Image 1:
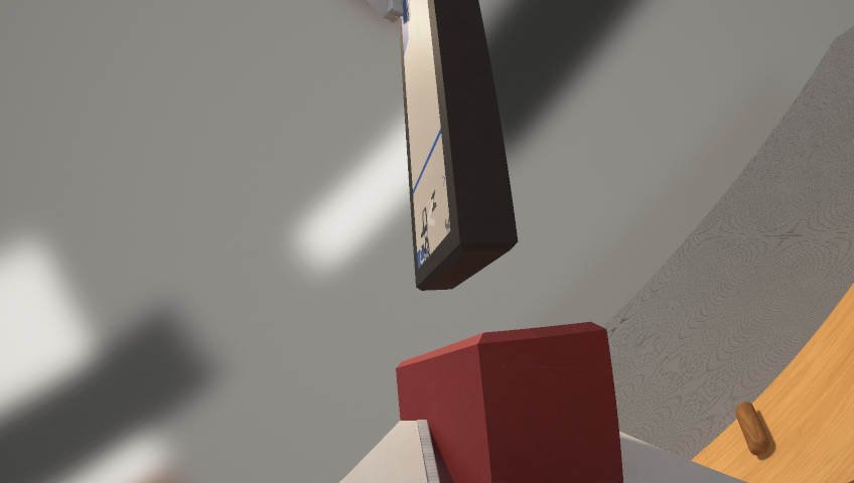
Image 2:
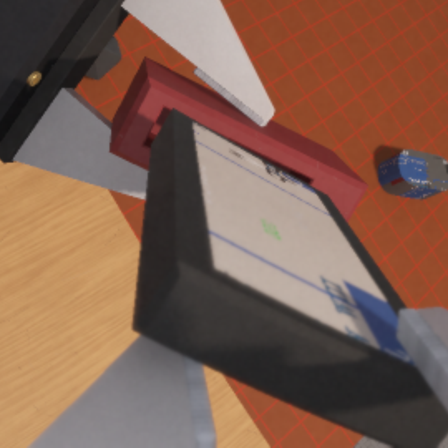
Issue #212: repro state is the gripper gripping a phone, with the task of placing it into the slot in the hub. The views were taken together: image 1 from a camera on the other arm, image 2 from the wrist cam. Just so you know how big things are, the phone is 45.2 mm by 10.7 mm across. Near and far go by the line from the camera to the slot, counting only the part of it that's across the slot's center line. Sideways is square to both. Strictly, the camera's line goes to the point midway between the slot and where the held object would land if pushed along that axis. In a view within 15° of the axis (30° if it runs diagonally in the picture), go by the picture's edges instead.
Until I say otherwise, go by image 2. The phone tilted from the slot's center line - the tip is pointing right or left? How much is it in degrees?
2.2 deg right

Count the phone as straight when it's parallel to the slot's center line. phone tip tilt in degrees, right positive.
2.2

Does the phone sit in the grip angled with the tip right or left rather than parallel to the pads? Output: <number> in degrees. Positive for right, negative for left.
3.0

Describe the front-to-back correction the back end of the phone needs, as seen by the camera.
Leaning away from the camera

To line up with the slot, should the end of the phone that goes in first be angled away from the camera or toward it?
toward

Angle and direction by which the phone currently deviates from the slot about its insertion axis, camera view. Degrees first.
3.0° clockwise

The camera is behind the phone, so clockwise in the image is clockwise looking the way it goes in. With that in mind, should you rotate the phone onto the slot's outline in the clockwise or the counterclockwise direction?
Rotate it in the counterclockwise direction.

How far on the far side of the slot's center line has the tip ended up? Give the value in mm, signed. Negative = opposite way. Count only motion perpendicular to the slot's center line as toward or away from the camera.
-2.3

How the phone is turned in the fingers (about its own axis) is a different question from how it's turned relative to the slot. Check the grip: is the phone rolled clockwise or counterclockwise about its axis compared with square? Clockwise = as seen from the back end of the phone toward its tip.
clockwise

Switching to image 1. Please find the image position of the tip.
(457, 274)

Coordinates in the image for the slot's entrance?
(476, 346)

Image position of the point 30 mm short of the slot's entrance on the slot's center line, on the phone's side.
(461, 216)

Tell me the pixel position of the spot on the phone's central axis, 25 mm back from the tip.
(447, 169)

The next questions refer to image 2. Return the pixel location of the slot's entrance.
(229, 163)

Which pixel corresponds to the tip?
(240, 169)

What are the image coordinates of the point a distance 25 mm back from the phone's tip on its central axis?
(251, 199)

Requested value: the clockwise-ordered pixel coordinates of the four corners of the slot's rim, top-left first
(163, 107), (311, 179), (291, 215), (143, 145)

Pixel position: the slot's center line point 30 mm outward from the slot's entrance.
(246, 198)

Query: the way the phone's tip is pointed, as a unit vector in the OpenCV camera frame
[-0.05, -0.10, 0.99]

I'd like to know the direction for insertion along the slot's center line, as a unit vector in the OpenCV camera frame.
[-0.10, -0.12, 0.99]

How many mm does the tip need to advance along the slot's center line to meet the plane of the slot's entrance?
16.0 mm

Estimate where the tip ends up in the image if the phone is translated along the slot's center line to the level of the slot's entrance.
(232, 153)

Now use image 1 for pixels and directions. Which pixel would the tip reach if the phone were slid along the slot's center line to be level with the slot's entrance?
(465, 347)

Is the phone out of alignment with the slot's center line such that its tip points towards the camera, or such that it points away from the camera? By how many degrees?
3.0 deg away

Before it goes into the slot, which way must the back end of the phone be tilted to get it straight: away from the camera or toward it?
The back end must be tilted 3.0° away from the camera.
